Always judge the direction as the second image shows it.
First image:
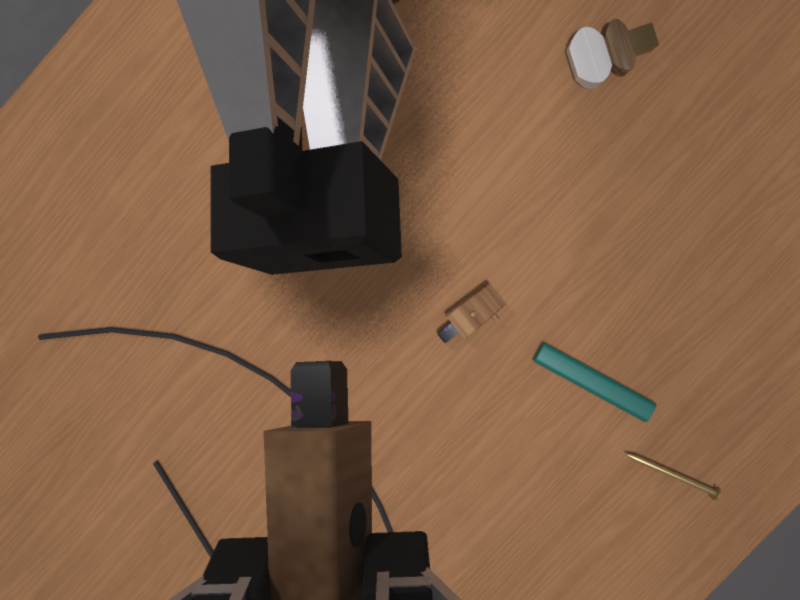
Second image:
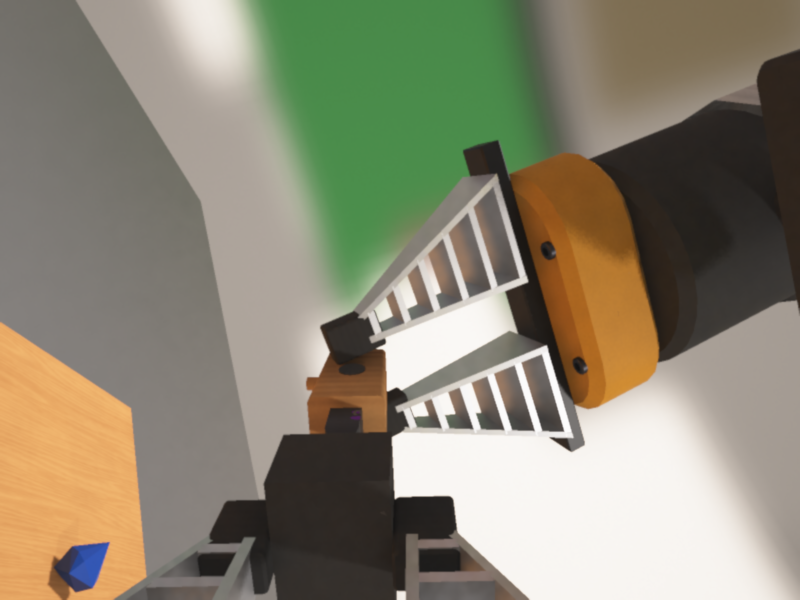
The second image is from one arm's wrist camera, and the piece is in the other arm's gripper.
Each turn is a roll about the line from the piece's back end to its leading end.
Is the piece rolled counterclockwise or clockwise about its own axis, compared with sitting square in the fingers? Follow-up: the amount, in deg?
clockwise, 17.1 degrees
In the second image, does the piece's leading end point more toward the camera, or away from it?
toward
